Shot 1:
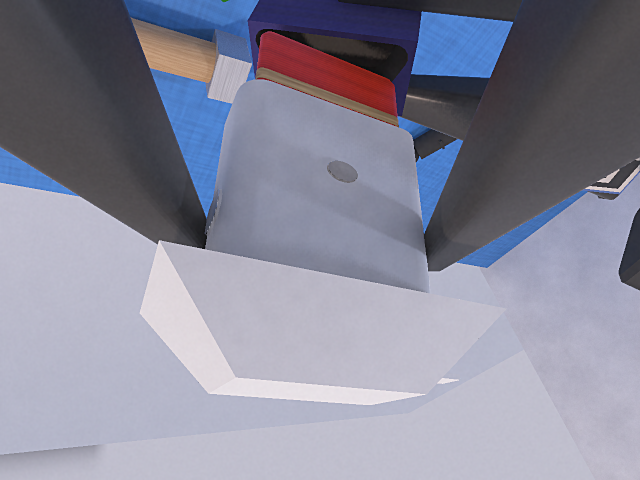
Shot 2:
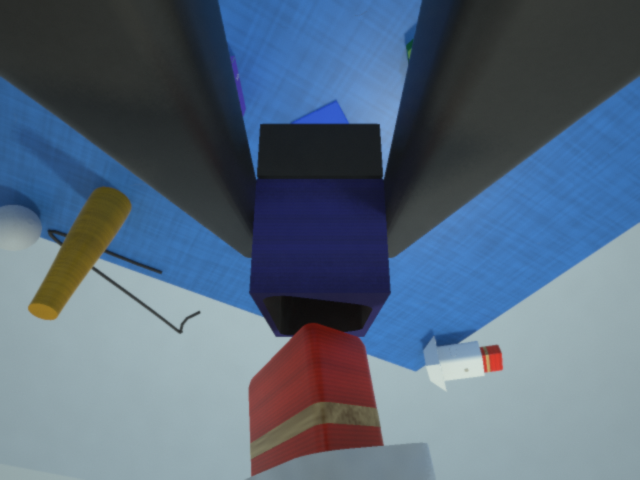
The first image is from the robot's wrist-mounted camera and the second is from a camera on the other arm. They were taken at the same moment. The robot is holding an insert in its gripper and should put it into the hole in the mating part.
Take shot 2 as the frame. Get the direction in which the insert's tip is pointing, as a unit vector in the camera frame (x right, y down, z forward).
[-0.13, -0.84, 0.54]
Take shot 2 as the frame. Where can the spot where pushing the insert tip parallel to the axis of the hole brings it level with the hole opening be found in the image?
(307, 320)
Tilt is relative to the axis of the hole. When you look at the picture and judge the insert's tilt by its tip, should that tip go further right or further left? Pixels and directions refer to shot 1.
The tip should go further right.
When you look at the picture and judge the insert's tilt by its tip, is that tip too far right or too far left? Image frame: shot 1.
The tip is too far left.
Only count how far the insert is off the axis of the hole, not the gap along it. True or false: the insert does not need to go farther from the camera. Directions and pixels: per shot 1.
False
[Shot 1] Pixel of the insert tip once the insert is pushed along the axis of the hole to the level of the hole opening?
(326, 62)
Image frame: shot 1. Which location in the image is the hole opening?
(329, 71)
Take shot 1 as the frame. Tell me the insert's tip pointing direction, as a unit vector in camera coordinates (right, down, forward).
[0.01, -0.89, 0.46]
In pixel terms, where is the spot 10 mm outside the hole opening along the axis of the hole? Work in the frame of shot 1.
(322, 94)
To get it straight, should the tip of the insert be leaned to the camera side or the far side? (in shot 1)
Lean it 4° to the far side.
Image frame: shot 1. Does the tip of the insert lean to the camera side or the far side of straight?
It leans to the camera side, by 4°.
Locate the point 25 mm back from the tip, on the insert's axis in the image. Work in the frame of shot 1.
(319, 159)
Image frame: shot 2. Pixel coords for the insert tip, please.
(307, 357)
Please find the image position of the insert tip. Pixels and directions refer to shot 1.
(321, 78)
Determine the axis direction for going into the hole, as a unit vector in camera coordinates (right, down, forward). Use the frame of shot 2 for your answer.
[0.00, -0.93, 0.37]
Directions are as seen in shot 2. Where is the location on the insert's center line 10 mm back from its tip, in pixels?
(313, 411)
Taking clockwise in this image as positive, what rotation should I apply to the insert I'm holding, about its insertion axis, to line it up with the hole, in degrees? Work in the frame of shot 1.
-25°
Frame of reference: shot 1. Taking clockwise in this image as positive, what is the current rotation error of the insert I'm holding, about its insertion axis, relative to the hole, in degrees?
+25°
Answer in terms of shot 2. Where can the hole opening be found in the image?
(320, 320)
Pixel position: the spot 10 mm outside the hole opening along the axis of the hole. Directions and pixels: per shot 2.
(320, 372)
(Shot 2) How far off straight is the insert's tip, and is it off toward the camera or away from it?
11°, away from the camera
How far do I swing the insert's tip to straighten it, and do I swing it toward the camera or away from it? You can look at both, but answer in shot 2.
11°, toward the camera
